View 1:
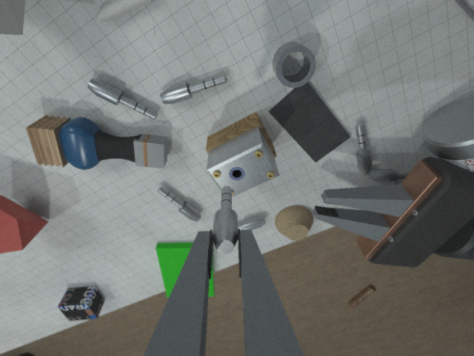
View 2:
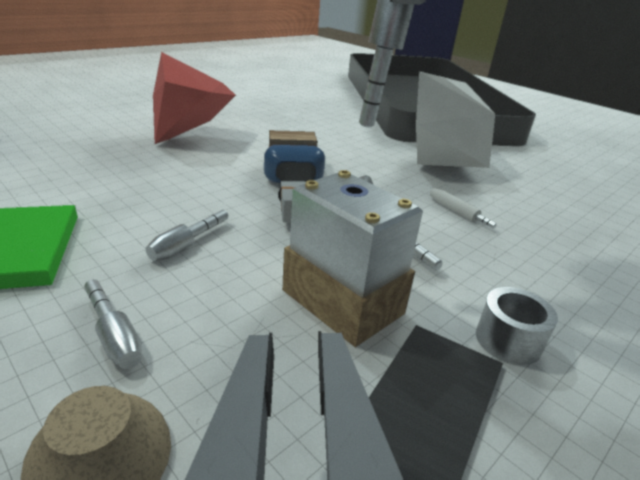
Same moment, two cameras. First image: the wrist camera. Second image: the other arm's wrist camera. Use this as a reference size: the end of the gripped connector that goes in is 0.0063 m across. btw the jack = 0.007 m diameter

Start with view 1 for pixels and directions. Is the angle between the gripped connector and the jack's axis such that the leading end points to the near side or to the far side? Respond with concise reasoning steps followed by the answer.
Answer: If it were straight, the gripped connector would be seen about 36° from end-on
It's seen about 30° from end-on
Its back end leans 36 - 30 = 6° to the near side, so its leading end points to the far side
=> Far side
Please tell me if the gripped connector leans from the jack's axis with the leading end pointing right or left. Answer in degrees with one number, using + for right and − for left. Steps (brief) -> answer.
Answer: Leading end at (226, 189)
50 mm back along its center line: (225, 243)
If it were straight, that would be at (226, 252)
The difference has a component of 1.1 px left
At about 2.14 px/mm, that's 1.1 / 2.14 = 0.5 mm
Its back end leans asin(0.5 / 50) = 1° that way, so its leading end points right
=> +1
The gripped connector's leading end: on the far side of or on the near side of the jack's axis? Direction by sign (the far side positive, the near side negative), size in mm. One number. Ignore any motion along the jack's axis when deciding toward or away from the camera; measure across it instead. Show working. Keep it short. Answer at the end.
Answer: View 1: leading end at (226, 189), jack at (237, 173)
View 2: leading end at (365, 125), jack at (354, 190)
Let g be the gap along the axis, d the offset away from view 1's camera, and s the offset to the right in view 1
s ≈ -7.1 mm
In view 1 it looks 9.7 mm out along the axis: 0.54 g + 0.84 d + 0.03 s = 9.7
In view 2 it looks 25.8 mm out along the axis: 0.9 g - 0.16 d - 0.4 s = 25.8
Solving: g = 24.8 mm, d = -4.1 mm
=> -4.1
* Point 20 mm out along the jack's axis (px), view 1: (237, 190)
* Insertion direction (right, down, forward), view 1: [-0.03, -0.56, 0.83]
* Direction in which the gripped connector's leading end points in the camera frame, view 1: [-0.02, -0.46, 0.89]
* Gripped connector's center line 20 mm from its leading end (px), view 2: (378, 73)
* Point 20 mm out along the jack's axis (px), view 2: (360, 143)
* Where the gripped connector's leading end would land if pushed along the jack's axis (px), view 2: (358, 182)
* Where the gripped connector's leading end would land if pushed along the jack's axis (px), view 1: (226, 169)
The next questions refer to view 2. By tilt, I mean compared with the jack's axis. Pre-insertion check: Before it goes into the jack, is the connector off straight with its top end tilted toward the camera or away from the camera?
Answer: Its top end is tilted 3° away from the camera.
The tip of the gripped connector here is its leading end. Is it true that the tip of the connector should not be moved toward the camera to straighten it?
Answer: Yes
